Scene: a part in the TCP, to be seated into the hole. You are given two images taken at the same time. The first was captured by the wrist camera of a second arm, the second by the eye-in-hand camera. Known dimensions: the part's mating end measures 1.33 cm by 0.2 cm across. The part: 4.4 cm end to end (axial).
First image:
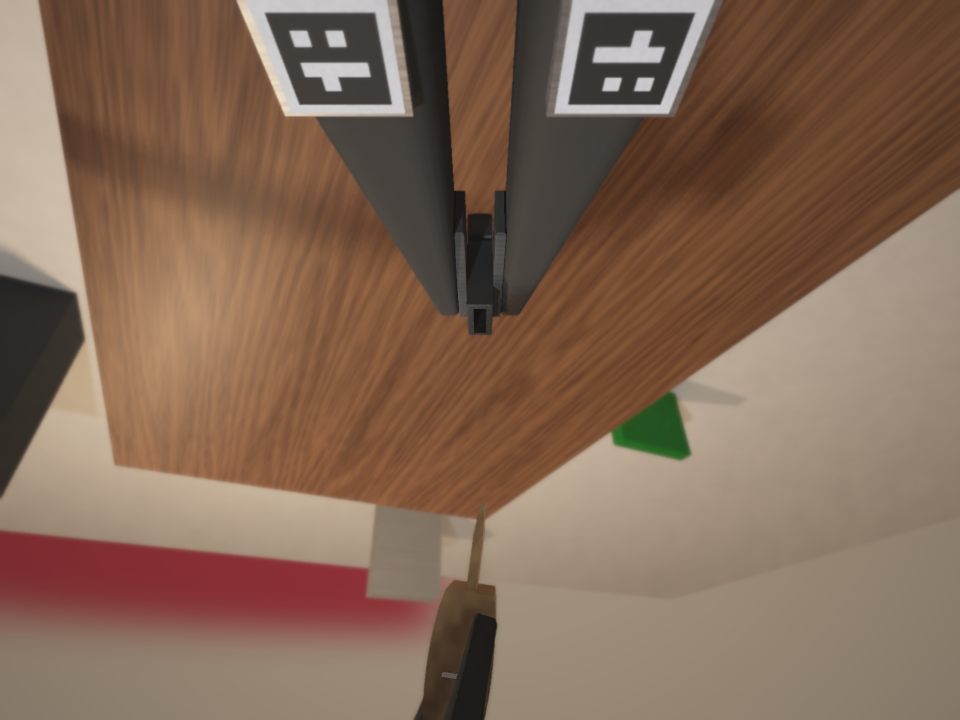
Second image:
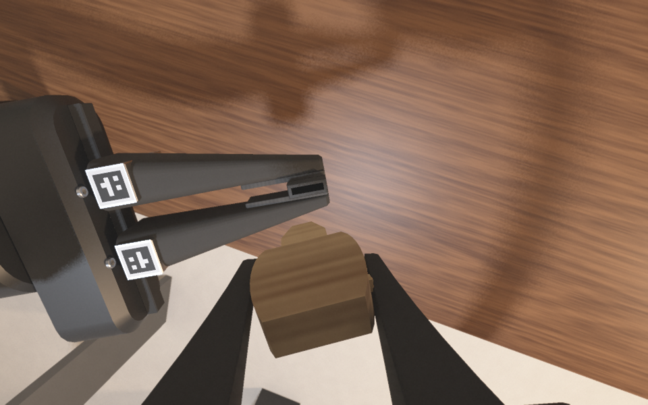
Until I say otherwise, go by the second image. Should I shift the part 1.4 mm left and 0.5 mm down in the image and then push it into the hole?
No. That move goes the wrong way. Swing the part's back end 6 deg left and 7 deg up in the image, pivoting on its tip. Move the part 1.4 mm right and 0.5 mm down in the image. Then guide it straight in.
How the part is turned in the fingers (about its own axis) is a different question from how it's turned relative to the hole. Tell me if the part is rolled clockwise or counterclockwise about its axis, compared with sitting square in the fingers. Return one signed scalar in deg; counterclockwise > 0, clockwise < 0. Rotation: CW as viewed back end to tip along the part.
10
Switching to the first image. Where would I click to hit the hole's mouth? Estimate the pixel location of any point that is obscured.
(480, 321)
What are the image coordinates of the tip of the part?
(483, 502)
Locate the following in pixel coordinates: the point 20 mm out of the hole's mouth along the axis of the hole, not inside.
(480, 393)
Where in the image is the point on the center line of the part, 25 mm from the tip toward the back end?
(467, 622)
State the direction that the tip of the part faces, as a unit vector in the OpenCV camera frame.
[0.13, -0.95, 0.29]
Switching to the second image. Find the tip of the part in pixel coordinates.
(302, 225)
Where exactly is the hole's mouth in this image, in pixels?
(307, 188)
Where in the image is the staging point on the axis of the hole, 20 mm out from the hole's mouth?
(307, 201)
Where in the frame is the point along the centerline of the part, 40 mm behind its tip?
(317, 315)
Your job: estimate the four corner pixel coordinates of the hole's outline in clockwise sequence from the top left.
(290, 188), (323, 182), (324, 189), (292, 195)
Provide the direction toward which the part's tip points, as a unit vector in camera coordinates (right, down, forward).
[-0.14, -0.40, 0.91]
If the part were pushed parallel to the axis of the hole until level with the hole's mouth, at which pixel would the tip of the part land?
(304, 187)
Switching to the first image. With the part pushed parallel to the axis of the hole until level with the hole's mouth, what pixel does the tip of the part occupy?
(483, 319)
